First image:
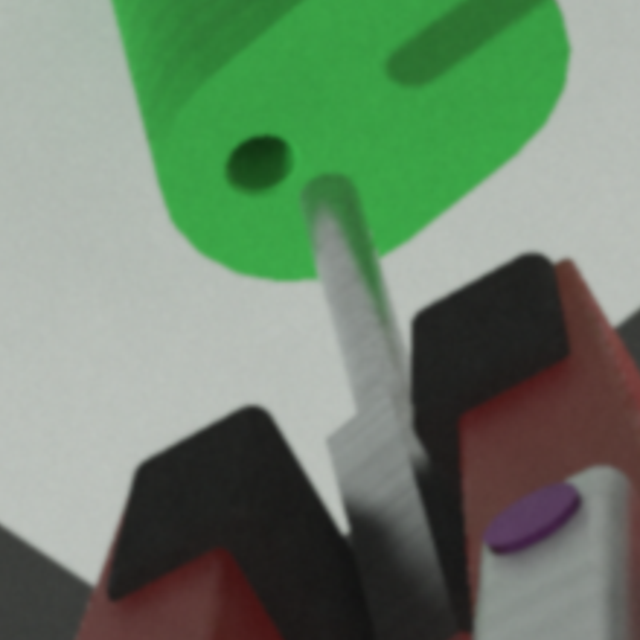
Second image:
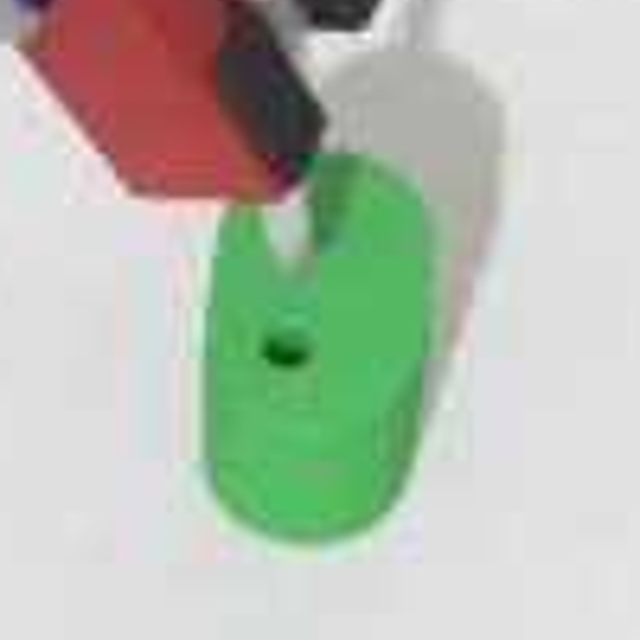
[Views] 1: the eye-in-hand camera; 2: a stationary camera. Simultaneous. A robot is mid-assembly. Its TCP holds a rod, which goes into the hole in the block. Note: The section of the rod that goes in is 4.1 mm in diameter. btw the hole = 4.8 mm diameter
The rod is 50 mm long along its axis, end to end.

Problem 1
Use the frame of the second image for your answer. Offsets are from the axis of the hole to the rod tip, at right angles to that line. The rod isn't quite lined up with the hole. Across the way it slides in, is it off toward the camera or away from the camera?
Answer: away
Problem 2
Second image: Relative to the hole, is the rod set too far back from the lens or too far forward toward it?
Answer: Too far back from the lens, 4.0 mm.
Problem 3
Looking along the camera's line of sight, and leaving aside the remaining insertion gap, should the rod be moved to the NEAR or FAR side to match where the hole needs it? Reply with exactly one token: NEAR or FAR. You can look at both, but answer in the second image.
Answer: NEAR
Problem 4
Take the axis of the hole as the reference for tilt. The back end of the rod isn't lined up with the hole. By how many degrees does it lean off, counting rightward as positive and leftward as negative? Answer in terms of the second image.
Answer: -7°
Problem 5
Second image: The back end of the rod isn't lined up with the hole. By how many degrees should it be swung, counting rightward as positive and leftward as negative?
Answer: +7°
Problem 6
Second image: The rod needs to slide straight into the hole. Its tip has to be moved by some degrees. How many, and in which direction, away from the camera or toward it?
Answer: 3 degrees, away from the camera.
